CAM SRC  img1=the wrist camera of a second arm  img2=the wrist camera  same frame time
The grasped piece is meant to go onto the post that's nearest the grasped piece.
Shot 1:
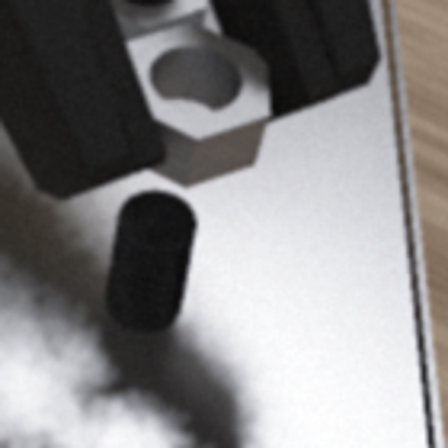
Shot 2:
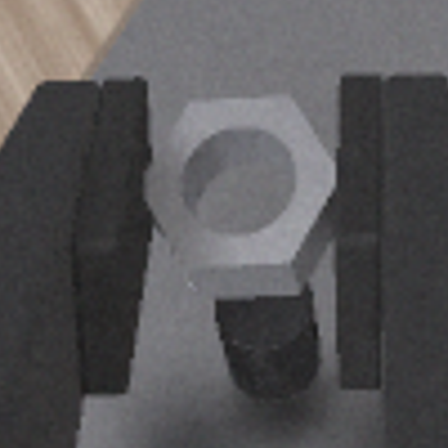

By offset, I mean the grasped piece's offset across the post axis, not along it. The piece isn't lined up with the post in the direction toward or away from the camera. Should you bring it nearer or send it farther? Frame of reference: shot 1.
Farther
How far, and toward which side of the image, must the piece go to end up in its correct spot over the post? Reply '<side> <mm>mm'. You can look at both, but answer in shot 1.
left 0.7mm
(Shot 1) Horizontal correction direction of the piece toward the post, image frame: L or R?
L
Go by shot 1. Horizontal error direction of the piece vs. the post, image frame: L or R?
R
